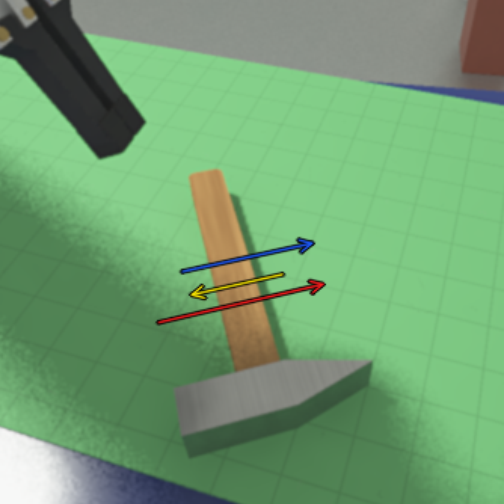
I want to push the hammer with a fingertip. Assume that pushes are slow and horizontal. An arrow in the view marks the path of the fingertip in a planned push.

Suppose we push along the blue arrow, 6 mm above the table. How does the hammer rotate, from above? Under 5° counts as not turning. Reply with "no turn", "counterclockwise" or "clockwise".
clockwise
